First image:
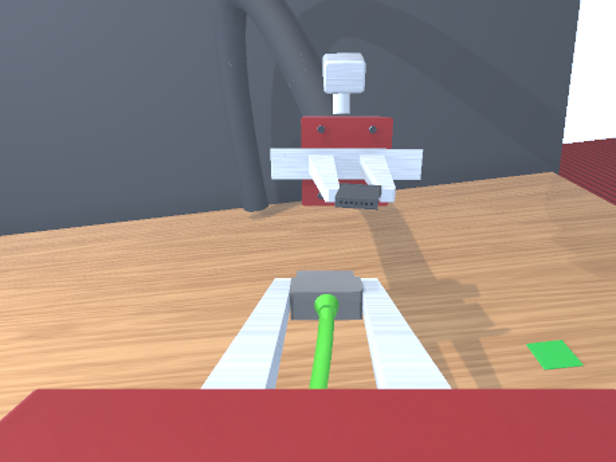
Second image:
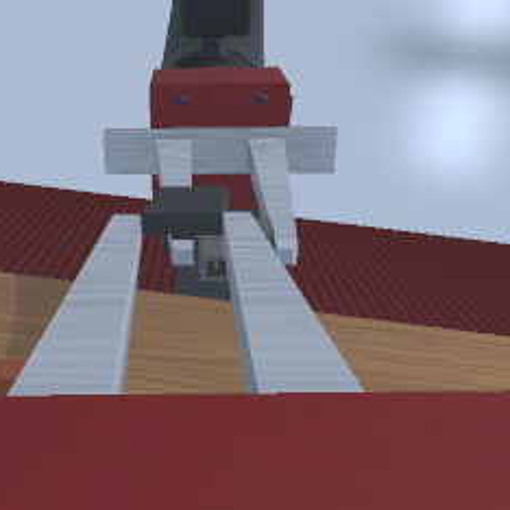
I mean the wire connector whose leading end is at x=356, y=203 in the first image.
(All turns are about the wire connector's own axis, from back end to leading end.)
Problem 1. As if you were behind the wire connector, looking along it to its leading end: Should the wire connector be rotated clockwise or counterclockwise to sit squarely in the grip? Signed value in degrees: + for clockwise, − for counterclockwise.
1
